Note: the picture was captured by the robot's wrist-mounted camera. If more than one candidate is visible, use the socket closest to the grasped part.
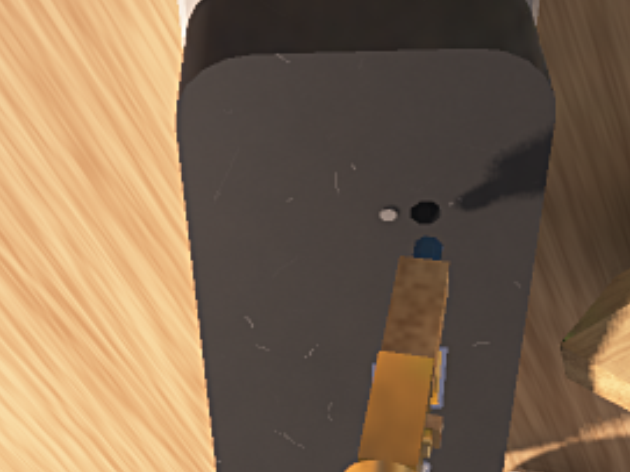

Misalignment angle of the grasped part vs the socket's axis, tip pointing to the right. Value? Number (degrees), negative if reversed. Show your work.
Tip at [428, 245]
30 mm back along its center line: [394, 443]
If it were straight, that would be at [453, 446]
The difference has a component of 58.8 px to the left
At about 9.66 px/mm, that's 58.8 / 9.66 = 6.1 mm
Its rear end leans asin(6.1 / 30) = 12° that way, so its tip points to the right
Answer: +12

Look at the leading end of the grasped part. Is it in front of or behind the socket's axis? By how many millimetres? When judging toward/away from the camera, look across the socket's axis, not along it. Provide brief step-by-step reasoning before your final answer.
Tip at [428, 245], socket at [425, 212]
Gap along the axis ≈ 4.6 mm
Pushed straight in, it lands at [425, 220]
Its miss has a component of 7.7 px away from the viewer
Scale that way ≈ 5.82 px/mm
Offset = 7.7 / 5.82 = 1.3 mm
Answer: 1.3 mm behind
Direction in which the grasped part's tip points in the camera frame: [0.25, -0.65, 0.72]
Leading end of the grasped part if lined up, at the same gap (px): [429, 238]
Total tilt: 12°
